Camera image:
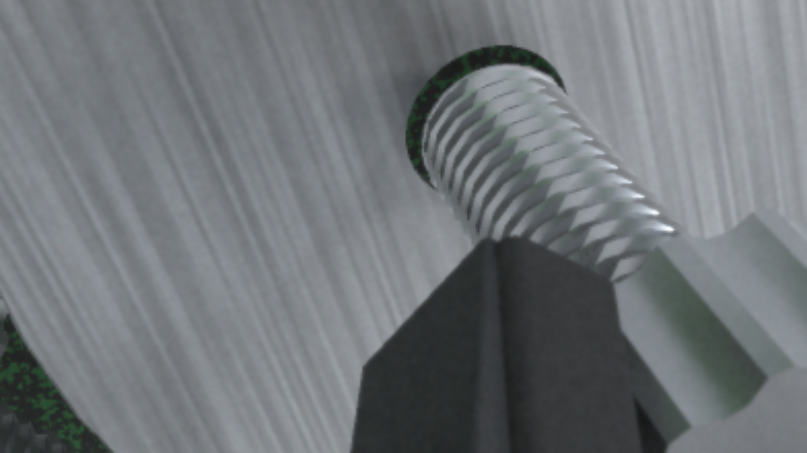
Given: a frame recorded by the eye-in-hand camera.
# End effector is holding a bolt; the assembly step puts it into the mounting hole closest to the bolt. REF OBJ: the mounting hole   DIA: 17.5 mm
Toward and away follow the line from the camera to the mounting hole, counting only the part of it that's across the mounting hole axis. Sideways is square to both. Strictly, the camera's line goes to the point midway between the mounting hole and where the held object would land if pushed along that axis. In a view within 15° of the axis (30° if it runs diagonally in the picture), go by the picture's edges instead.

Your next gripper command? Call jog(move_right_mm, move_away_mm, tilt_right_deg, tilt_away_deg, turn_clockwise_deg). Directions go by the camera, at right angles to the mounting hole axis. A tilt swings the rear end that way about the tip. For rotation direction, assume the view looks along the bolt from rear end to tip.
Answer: jog(0.0, 0.1, 0, 0, 0)
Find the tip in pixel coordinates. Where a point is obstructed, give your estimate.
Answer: [493, 132]
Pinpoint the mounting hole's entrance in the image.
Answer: [488, 124]
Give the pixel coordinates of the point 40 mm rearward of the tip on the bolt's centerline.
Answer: [672, 373]
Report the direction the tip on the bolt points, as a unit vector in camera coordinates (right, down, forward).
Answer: [-0.29, -0.51, 0.81]
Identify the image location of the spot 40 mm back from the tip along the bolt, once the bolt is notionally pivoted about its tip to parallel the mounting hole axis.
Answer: [674, 374]
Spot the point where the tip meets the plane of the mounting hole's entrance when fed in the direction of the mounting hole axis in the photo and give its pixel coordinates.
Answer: [487, 124]
